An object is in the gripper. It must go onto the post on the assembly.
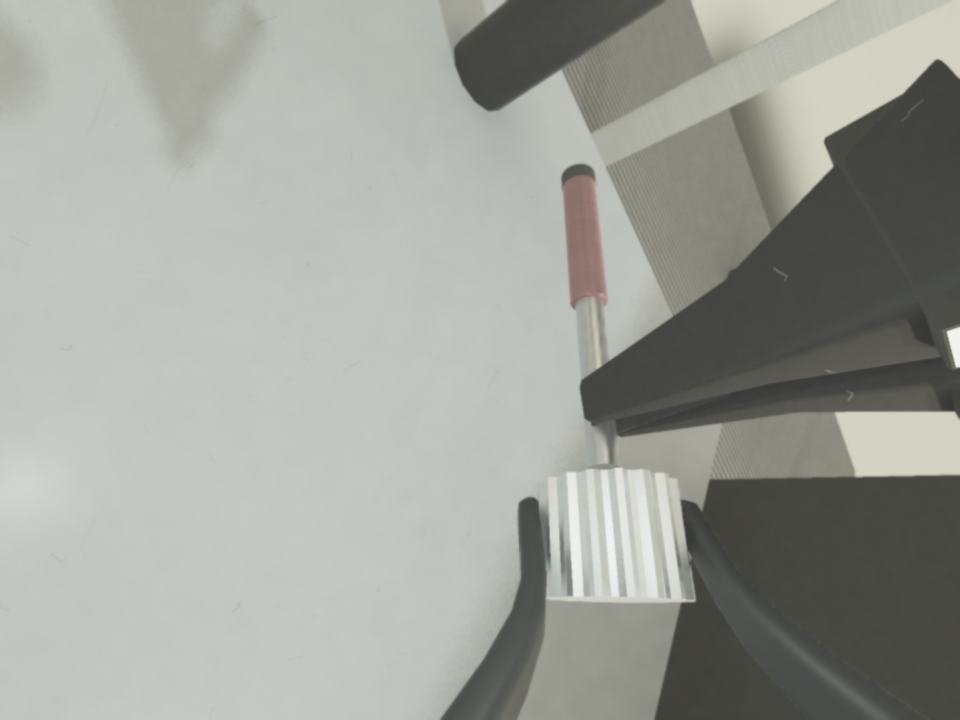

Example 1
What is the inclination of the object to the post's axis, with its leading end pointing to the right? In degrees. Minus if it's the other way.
0

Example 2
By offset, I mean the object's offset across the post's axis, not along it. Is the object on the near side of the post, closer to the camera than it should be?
Yes
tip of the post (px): (603, 468)
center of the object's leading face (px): (605, 486)
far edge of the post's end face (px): (603, 472)
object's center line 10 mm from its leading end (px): (611, 547)
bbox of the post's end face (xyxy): [587, 463, 619, 472]
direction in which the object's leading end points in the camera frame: [0.02, -0.89, 0.45]
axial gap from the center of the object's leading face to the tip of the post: 16 mm
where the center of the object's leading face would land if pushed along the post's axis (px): (598, 399)
